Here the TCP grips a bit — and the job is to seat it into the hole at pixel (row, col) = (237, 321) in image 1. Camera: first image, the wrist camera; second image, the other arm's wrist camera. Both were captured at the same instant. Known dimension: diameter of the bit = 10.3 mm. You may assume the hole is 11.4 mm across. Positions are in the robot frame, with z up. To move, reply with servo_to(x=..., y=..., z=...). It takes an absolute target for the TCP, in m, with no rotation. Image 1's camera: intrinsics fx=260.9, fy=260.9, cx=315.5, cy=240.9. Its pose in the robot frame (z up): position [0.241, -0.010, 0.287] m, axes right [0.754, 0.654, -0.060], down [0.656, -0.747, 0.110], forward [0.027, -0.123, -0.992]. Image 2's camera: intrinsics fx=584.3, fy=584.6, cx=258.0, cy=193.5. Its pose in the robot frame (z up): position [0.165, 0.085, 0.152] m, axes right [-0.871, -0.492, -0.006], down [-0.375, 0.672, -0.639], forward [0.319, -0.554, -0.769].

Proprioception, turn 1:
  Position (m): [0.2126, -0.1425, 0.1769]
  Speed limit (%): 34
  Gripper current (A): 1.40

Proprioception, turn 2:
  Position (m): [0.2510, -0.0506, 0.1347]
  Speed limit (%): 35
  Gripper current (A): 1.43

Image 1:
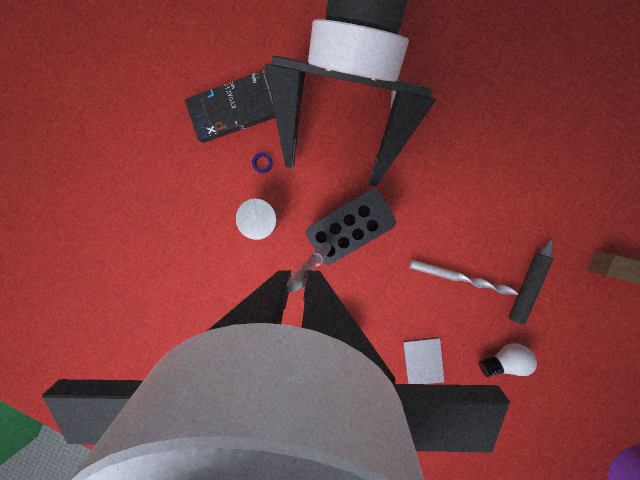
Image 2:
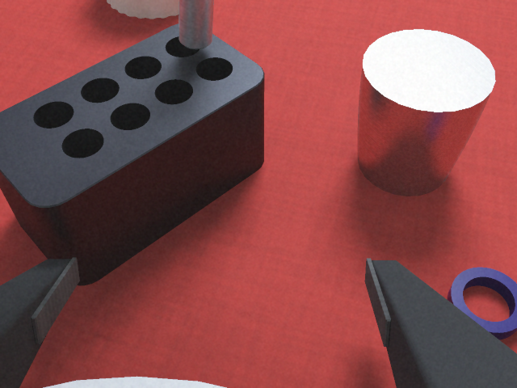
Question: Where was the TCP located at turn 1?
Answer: [0.2126, -0.1425, 0.1769]
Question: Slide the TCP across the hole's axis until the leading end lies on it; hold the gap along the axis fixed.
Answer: servo_to(x=0.2415, y=-0.0463, z=0.1347)
